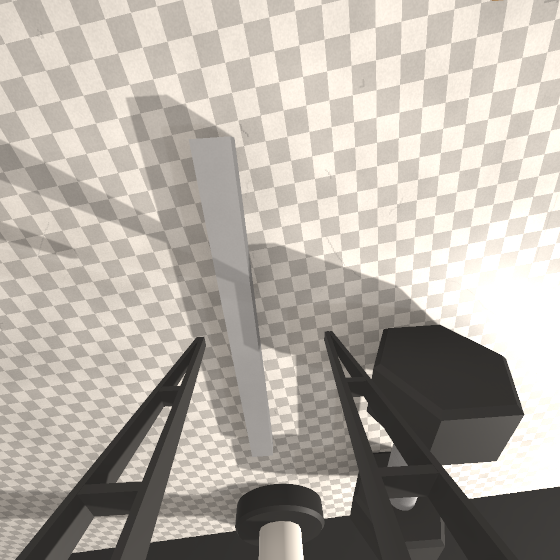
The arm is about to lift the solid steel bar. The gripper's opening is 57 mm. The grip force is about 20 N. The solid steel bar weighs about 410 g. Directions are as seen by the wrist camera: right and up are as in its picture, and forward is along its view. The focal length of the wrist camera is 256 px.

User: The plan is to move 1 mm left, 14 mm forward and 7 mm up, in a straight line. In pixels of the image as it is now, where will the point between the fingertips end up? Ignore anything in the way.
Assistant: (265, 319)

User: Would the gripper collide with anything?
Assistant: No.

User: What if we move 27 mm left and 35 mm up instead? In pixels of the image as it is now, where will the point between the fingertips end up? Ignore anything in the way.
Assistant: (209, 265)

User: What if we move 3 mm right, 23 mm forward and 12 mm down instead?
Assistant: (272, 350)

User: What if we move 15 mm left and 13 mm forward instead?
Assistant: (237, 332)
